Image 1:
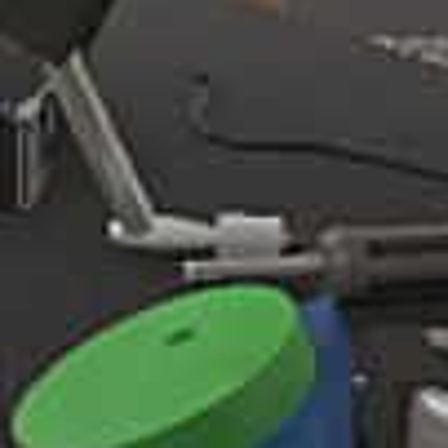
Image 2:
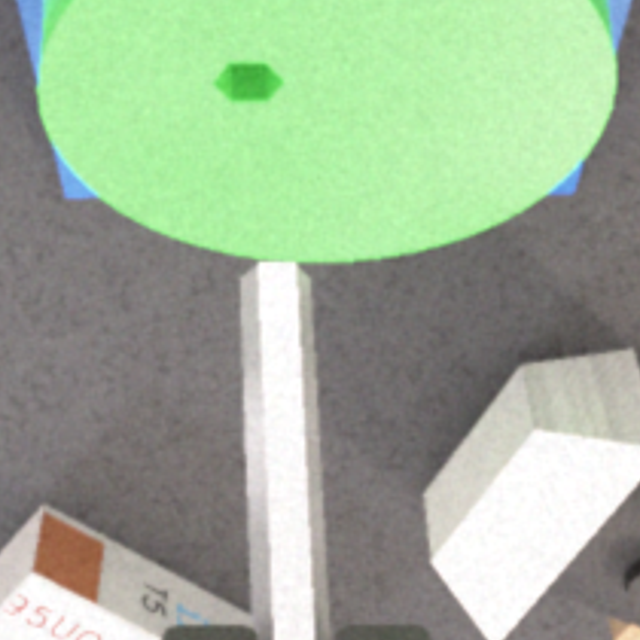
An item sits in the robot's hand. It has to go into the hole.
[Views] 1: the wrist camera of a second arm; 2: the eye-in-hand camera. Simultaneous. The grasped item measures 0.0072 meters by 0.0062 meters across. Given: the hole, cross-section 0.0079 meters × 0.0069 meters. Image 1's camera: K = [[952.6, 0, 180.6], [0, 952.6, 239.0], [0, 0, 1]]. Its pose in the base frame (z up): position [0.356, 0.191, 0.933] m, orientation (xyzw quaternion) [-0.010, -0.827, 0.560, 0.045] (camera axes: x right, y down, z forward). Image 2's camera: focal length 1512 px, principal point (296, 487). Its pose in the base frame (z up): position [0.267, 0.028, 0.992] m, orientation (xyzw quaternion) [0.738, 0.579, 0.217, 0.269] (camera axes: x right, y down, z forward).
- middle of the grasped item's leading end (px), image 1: (142, 231)
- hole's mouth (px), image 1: (181, 336)
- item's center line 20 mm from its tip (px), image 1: (100, 145)
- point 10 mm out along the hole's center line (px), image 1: (163, 296)
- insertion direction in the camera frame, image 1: [0.39, 0.88, 0.27]
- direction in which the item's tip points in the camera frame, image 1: [0.41, 0.86, 0.30]
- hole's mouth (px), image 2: (248, 82)
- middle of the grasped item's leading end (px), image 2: (275, 275)
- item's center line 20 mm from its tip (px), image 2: (283, 457)
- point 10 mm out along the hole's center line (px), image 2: (248, 159)
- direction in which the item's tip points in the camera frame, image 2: [-0.04, -0.93, 0.37]
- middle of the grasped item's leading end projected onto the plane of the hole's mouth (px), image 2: (274, 66)
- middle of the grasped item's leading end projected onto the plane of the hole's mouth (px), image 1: (190, 338)
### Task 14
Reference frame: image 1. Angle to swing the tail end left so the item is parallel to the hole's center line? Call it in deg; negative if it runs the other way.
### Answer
-2
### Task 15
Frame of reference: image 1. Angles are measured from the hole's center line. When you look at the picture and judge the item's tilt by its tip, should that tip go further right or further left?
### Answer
The tip should go further left.
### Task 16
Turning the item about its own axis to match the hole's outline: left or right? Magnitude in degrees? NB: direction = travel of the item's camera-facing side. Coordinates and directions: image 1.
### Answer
4° right
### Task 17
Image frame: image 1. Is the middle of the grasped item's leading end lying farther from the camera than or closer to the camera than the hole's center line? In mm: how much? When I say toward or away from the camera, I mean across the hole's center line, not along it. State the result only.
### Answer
3.5 mm closer
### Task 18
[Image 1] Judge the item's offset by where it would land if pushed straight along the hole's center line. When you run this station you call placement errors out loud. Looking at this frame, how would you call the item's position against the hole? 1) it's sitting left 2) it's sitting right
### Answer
2
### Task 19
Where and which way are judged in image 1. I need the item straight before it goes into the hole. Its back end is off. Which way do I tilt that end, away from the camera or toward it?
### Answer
Away from the camera.
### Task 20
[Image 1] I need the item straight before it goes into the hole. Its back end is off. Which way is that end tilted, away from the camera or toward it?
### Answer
Toward the camera.
